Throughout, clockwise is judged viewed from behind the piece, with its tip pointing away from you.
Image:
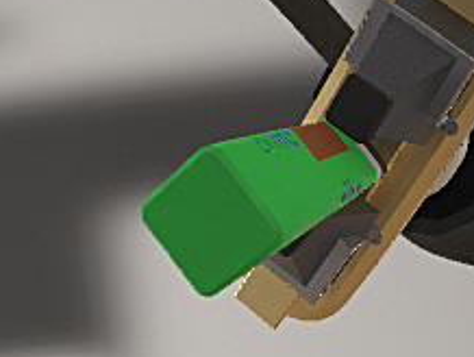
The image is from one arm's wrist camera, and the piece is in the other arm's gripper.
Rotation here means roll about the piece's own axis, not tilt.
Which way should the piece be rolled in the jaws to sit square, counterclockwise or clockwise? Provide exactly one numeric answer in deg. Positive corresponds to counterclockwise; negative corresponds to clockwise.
-17

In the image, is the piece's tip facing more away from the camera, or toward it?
Toward

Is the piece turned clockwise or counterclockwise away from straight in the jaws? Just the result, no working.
Counterclockwise
